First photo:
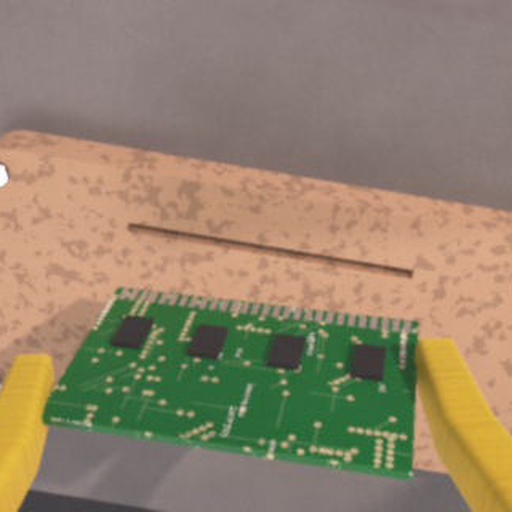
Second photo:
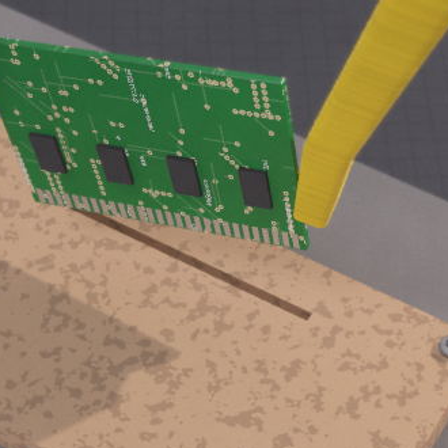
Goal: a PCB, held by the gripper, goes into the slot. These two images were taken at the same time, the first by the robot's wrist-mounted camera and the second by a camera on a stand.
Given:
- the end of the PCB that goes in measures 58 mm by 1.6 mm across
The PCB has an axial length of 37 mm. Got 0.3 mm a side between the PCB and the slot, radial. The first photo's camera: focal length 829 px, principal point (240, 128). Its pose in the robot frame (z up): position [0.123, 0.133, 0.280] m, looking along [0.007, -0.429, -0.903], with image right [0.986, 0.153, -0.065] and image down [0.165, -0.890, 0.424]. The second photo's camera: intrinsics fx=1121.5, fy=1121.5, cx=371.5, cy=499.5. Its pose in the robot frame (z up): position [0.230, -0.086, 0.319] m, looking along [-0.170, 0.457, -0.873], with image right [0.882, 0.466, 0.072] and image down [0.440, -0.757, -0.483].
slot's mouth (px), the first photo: (270, 250)
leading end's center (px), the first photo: (262, 306)
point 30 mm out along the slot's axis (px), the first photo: (265, 349)
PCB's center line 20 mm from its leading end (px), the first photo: (239, 374)
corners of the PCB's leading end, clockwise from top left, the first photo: (122, 286), (414, 320), (413, 327), (123, 293)
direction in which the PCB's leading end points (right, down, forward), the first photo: [0.22, -0.38, 0.90]
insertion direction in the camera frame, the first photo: [0.06, -0.42, 0.90]
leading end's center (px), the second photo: (168, 223)
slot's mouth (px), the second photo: (186, 258)
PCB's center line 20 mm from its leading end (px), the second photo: (145, 139)
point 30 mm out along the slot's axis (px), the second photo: (174, 149)
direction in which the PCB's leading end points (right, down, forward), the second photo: [0.06, 0.55, 0.83]
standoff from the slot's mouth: 13.6 mm
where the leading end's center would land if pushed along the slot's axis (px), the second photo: (174, 269)
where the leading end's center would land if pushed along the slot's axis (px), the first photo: (265, 265)

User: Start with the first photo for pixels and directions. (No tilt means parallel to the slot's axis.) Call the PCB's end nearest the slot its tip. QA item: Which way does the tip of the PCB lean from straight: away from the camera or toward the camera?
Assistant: The tip leans 2° away from the camera.

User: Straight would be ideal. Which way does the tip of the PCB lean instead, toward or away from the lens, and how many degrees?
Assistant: Away from the lens, 2°

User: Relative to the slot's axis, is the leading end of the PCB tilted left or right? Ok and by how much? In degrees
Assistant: 9 degrees right

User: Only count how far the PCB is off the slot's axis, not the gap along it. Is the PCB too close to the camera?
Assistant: No.

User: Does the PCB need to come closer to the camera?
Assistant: Yes.

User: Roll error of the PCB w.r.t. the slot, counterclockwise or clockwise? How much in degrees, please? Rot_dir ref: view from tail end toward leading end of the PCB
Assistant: 10 degrees counterclockwise

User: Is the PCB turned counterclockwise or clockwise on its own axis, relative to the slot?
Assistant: counterclockwise

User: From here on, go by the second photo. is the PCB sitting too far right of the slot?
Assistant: no

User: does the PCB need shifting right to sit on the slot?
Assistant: yes

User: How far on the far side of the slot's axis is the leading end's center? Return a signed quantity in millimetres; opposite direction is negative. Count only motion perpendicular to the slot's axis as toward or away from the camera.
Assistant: -2.6

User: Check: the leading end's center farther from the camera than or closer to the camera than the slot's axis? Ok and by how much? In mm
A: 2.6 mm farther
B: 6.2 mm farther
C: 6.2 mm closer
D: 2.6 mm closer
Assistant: D
